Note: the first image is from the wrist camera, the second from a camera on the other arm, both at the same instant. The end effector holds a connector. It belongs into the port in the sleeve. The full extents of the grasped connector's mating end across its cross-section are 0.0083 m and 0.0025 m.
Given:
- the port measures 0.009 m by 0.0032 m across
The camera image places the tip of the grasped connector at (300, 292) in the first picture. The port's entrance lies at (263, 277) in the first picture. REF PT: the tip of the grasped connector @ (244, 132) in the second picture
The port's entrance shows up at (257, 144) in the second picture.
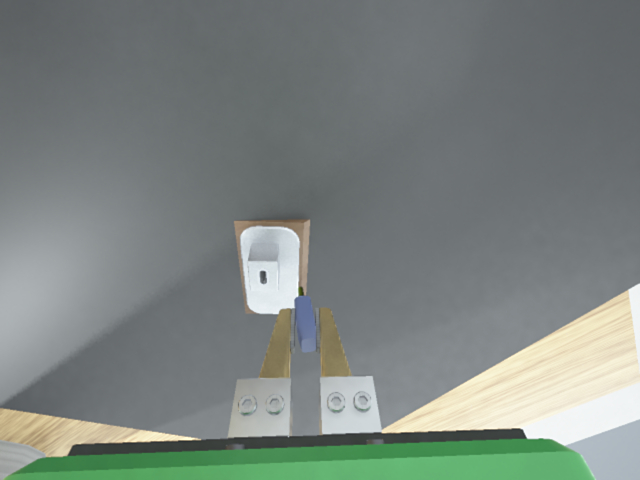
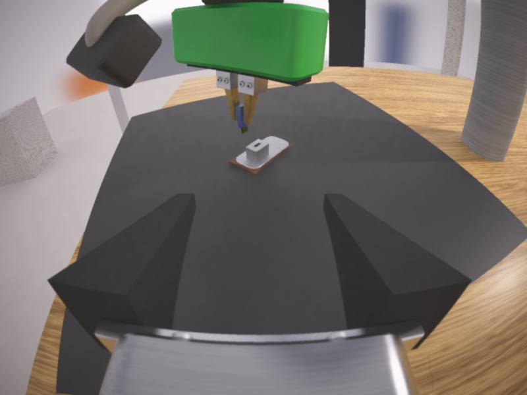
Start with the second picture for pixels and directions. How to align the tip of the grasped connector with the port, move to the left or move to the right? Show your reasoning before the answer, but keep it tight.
Tip at (244, 132), port at (257, 144)
Gap along the axis ≈ 7.4 mm
Pushed straight in, it lands at (245, 138)
Its miss has a component of 12.0 px to the left
Scale that way ≈ 1.02 px/mm
Offset = 12.0 / 1.02 = 11.8 mm
So: Right
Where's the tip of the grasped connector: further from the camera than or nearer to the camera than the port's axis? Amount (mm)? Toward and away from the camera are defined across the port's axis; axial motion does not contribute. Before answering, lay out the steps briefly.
The second picture: tip at (244, 132), port at (257, 144)
The first picture: tip at (300, 292), port at (263, 277)
Let g be the gap along the axis, d the offset away from the second picture's camera, and s the offset to the right in the second picture
s ≈ -11.8 mm
In the second picture it looks 13.0 mm out along the axis: 0.85 g + 0.53 d + 0.01 s = 13.0
In the first picture it looks 17.6 mm across the axis (right is positive): 0.76 d - 0.64 s = 17.6
Solving: g = 7.2 mm, d = 13.2 mm
So: 13.2 mm further
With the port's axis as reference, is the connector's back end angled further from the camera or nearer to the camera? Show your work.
If it were straight, the connector would be seen about 61° from end-on
It's seen about 66° from end-on
Its back end leans 66 - 61 = 5° further from the camera, so its tip points nearer to the camera
So: Further
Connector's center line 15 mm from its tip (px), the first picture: (304, 318)
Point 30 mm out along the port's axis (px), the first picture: (255, 331)
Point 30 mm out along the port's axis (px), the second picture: (256, 116)
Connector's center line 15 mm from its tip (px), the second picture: (242, 118)
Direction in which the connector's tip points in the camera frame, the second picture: [0.11, 0.77, 0.63]
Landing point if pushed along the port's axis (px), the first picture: (300, 281)
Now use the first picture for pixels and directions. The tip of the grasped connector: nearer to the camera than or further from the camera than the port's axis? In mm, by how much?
1.0 mm further
